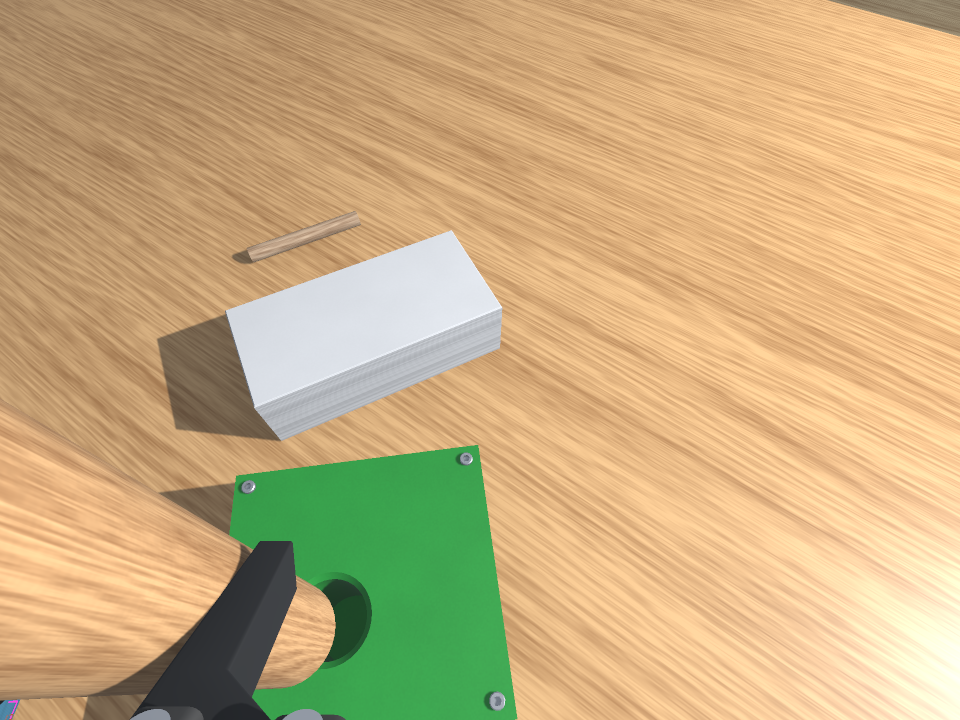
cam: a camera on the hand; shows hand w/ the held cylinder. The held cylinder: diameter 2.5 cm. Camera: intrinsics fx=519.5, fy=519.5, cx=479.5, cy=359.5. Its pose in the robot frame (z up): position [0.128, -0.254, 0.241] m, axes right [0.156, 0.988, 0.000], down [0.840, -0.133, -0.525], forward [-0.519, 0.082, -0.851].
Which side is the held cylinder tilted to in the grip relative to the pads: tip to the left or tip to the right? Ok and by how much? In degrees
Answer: left, 1 degree
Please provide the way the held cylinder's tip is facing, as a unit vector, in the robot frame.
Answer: [0.00, -0.01, -1.00]
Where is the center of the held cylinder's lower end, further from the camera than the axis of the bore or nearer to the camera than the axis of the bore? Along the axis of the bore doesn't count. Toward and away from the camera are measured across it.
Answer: nearer
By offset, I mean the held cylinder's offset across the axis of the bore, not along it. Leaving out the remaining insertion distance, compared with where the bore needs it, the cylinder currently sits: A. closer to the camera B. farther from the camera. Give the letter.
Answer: A
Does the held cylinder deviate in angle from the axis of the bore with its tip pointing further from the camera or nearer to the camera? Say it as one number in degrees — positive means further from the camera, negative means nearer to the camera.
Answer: 1
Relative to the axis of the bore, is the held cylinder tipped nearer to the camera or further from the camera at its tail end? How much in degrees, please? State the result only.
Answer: nearer, 1 degree
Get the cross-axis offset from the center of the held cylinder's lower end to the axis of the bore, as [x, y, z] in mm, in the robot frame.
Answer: [-6.9, 0.9, 0.0]
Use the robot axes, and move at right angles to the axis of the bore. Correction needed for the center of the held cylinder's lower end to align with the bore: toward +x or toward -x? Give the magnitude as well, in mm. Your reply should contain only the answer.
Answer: -x, 6.9 mm
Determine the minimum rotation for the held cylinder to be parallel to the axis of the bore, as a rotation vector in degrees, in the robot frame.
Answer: [1, 0, 0]
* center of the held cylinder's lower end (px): (287, 632)
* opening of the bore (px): (328, 618)
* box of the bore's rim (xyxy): [289, 578, 365, 661]
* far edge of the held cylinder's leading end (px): (244, 618)
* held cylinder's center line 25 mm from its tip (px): (253, 623)
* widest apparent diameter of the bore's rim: 87 px
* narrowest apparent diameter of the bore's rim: 72 px
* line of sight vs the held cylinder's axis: 18 degrees
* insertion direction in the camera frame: [0.00, 0.53, 0.85]
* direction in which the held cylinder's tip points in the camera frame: [-0.01, 0.52, 0.85]
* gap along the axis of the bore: 39.4 mm
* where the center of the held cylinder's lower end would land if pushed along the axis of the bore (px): (325, 642)
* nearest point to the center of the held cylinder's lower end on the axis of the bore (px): (291, 603)
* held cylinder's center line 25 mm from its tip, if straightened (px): (252, 623)
